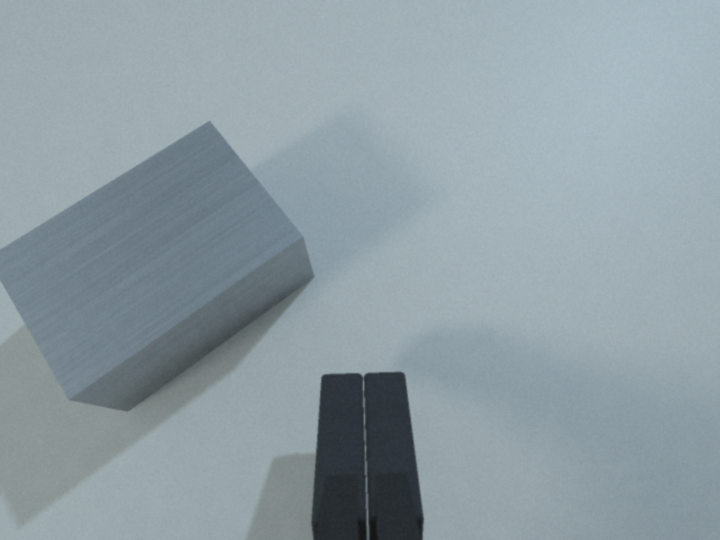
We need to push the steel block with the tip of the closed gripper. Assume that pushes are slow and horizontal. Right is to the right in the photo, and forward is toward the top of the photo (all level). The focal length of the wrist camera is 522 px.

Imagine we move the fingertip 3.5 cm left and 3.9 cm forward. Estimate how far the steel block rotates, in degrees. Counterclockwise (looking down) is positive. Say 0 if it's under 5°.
23

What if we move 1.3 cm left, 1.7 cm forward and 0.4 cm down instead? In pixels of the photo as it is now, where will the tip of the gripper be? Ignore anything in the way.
(314, 325)
